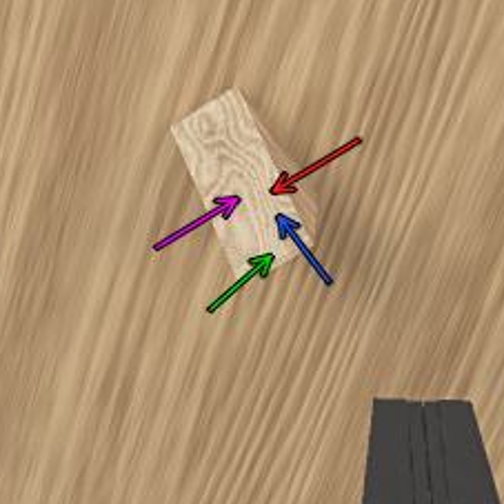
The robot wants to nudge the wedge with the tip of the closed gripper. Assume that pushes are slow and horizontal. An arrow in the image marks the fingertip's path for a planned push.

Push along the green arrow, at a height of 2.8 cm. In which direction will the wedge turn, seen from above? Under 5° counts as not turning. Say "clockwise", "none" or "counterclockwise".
counterclockwise
